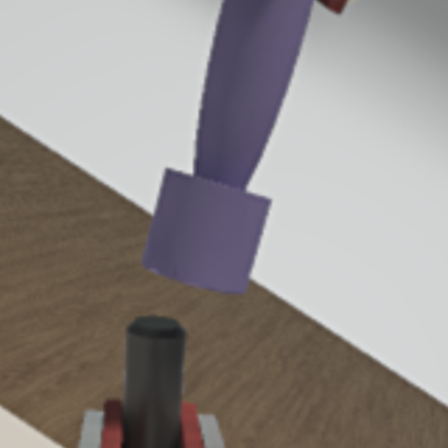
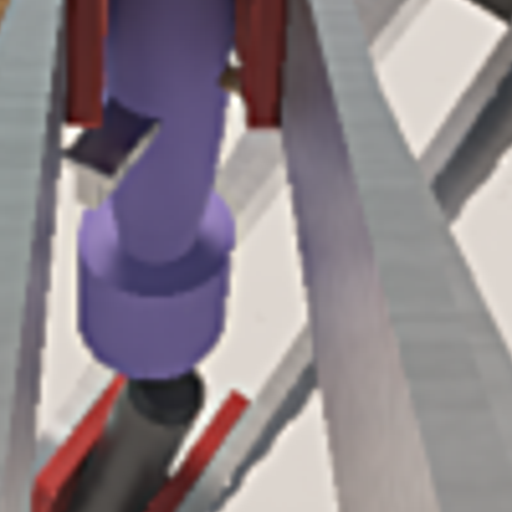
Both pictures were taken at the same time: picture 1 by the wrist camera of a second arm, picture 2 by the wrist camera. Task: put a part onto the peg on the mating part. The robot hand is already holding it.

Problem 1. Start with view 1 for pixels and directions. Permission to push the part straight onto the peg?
No. Swing the part's rear end 11 deg to the left and 7 deg nearer to the camera, pivoting on its leading end. Shift the part 4 mm to the left. Then slide it straight on.
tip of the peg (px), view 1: [156, 322]
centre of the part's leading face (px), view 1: [193, 278]
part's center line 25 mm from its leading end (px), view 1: [254, 50]
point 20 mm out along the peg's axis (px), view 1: [167, 141]
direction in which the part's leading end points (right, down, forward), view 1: [-0.28, 0.93, 0.25]
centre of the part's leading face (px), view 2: [151, 316]
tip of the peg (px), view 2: [169, 382]
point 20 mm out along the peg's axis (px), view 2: [240, 237]
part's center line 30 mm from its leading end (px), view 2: [168, 58]
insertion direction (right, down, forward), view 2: [-0.34, 0.74, 0.58]
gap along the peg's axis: 5 mm
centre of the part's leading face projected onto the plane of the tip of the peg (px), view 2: [134, 353]
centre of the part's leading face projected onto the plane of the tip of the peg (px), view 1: [190, 325]

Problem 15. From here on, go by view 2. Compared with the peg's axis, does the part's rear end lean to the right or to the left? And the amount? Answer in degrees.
left, 12 deg

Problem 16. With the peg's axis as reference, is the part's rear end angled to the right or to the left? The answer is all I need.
left

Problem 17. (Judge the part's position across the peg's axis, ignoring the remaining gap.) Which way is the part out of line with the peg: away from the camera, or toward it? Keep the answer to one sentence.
It is out of line away from the camera.

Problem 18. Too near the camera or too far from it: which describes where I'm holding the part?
Too far from it.
